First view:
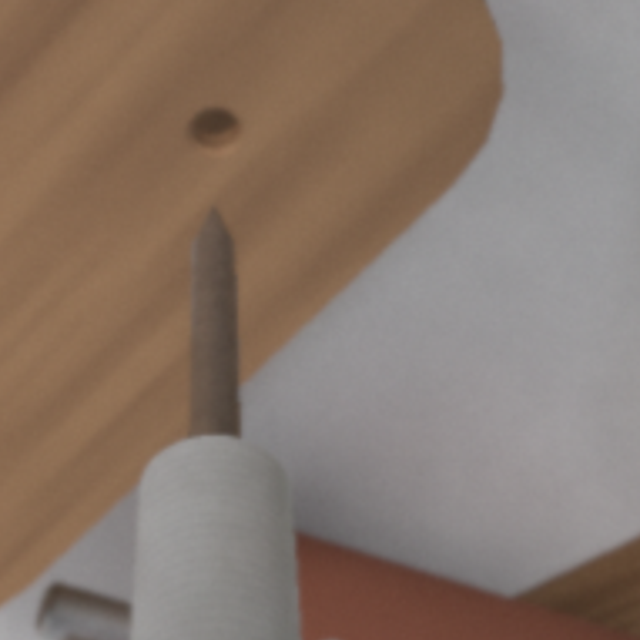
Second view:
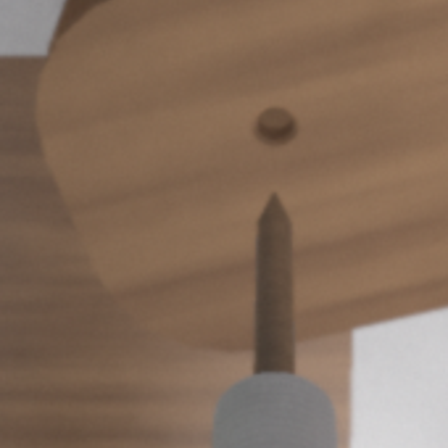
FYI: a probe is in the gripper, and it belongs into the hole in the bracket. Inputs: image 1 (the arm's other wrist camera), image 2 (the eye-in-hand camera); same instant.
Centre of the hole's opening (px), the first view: (215, 132)
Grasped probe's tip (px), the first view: (213, 208)
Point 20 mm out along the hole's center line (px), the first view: (219, 323)
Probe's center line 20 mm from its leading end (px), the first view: (214, 436)
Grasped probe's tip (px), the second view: (274, 194)
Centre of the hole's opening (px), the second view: (275, 125)
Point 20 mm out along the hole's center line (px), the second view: (275, 271)
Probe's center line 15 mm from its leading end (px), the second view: (274, 321)
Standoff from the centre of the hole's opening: 9.6 mm
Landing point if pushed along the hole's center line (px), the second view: (274, 130)
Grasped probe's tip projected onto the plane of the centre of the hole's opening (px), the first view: (212, 126)
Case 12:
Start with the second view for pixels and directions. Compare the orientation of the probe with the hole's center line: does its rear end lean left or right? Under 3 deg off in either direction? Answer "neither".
neither
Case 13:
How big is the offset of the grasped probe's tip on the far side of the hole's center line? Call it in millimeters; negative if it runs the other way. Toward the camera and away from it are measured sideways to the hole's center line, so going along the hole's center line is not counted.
+0.5
